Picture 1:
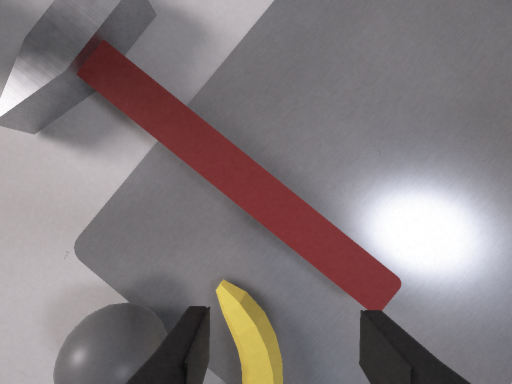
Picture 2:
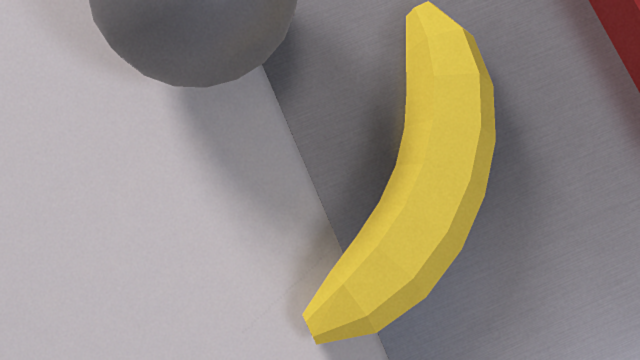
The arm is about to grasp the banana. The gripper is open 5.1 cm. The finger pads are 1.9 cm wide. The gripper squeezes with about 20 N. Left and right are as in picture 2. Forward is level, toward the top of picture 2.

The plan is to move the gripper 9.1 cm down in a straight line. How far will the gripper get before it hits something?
About 7.6 cm
